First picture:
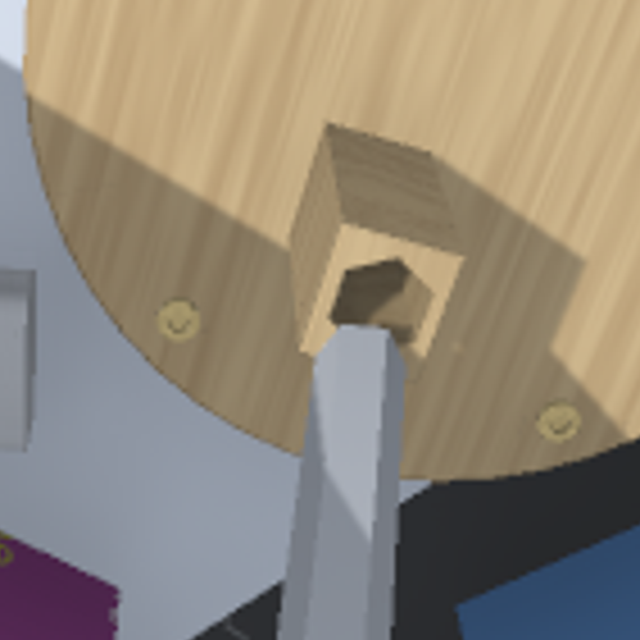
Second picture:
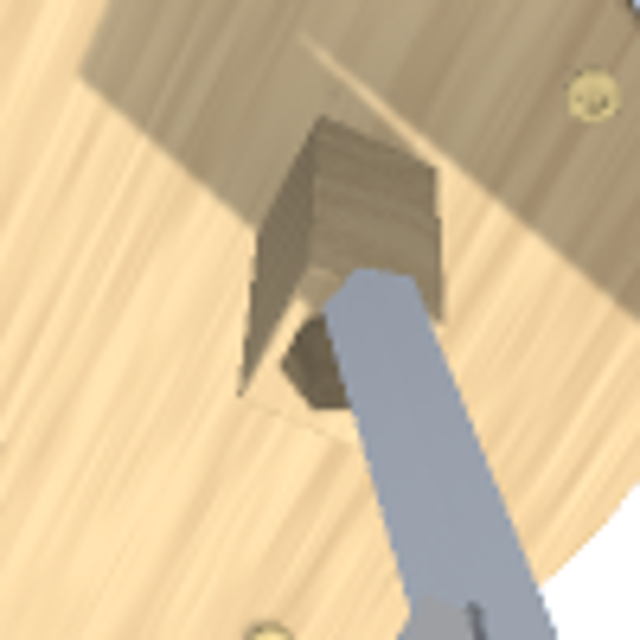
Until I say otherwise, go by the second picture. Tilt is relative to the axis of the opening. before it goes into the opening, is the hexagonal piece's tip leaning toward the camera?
no
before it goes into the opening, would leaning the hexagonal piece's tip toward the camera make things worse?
no
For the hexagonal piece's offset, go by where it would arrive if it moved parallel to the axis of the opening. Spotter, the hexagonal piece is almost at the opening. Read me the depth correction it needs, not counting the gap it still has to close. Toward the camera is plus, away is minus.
-5.5 mm
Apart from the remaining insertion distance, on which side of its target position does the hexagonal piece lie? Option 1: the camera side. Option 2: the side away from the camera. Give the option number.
1
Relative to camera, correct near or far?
Far
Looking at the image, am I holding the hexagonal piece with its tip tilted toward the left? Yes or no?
Yes
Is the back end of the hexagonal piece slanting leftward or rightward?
It slants rightward.
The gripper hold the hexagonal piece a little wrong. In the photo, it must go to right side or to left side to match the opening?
Left side
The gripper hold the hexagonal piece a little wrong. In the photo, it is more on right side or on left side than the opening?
Right side
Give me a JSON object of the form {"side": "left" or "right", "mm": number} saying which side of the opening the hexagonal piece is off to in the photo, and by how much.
{"side": "right", "mm": 3.0}
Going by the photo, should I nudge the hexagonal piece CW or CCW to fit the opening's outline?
Nudge it 17° CCW.
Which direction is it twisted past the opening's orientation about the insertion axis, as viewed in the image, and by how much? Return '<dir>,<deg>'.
clockwise,17
